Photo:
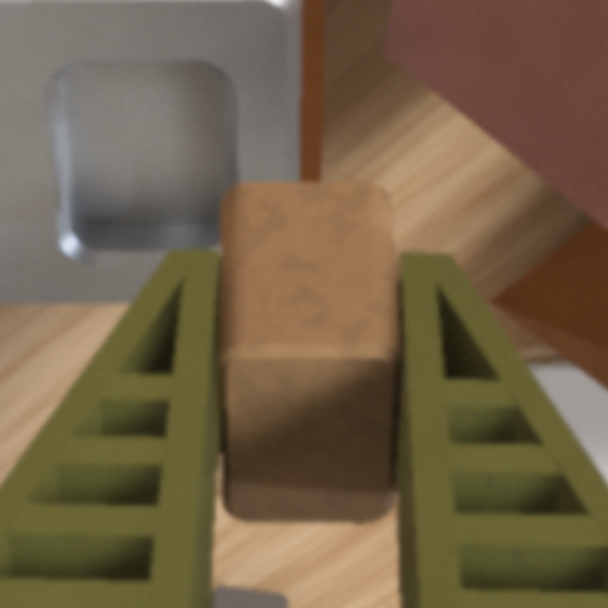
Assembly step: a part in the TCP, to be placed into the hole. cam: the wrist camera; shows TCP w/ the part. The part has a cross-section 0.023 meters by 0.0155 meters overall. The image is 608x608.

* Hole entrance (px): (144, 168)
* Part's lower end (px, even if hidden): (304, 268)
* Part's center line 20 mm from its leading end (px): (308, 426)
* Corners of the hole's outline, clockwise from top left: (54, 70), (224, 69), (228, 259), (72, 259)
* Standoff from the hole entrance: 0.0159 m
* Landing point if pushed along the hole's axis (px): (302, 166)
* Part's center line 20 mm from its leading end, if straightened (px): (308, 419)
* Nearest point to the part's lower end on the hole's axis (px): (135, 270)

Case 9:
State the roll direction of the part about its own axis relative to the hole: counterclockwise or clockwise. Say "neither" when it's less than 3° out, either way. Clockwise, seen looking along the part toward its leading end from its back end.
neither

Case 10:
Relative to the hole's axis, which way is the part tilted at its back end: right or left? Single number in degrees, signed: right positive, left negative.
0

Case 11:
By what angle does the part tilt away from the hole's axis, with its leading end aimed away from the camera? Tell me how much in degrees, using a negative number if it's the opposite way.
-3

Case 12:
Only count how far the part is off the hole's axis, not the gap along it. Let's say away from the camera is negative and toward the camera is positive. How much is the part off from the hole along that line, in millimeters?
+0.9 mm

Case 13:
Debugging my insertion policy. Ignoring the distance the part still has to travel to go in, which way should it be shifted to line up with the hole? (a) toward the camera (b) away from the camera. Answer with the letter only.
b

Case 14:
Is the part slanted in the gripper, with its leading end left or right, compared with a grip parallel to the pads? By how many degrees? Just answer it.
Left, 2°
